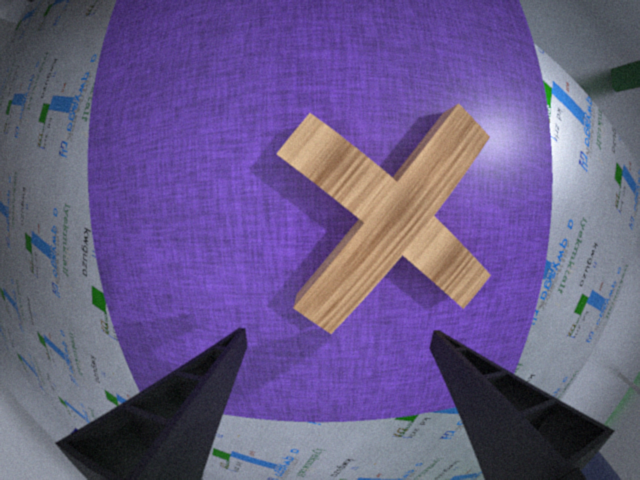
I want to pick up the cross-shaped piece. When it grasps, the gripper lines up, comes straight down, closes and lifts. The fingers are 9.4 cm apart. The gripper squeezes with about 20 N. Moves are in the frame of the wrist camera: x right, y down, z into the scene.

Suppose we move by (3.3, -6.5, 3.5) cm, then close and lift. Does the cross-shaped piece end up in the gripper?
Yes.
